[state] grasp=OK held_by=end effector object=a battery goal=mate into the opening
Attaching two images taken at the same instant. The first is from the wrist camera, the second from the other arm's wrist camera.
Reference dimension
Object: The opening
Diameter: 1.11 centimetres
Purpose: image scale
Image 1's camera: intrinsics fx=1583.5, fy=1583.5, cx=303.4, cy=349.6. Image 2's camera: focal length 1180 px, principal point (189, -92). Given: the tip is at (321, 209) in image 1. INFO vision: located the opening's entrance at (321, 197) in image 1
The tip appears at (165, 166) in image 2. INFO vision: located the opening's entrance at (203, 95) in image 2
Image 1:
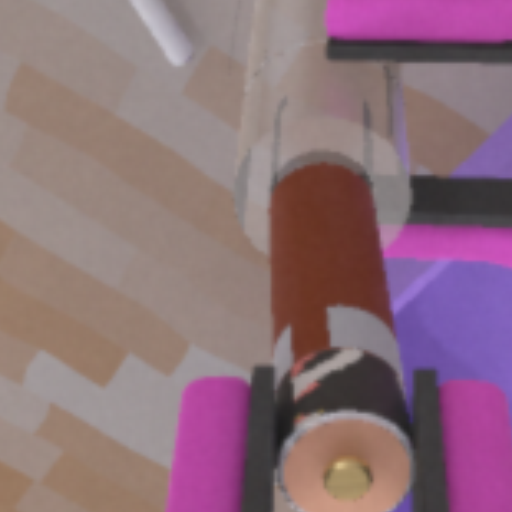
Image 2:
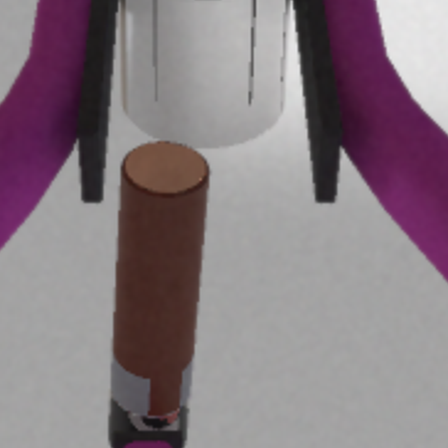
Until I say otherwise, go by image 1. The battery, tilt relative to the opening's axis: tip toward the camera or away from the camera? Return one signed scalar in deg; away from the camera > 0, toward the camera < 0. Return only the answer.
+3
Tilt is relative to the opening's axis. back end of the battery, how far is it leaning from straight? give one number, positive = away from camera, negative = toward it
-3°
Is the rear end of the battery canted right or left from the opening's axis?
right
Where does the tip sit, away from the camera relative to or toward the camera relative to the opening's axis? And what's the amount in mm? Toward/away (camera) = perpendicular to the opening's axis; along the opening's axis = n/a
toward, 4.3 mm
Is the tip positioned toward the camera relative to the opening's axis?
yes
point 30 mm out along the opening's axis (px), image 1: (318, 362)
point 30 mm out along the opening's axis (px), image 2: (199, 289)
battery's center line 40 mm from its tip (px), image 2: (148, 414)
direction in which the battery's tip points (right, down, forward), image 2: [0.06, -0.90, -0.42]
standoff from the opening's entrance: 10.1 mm
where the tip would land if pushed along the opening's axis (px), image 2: (165, 95)
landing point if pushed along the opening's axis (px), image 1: (322, 160)
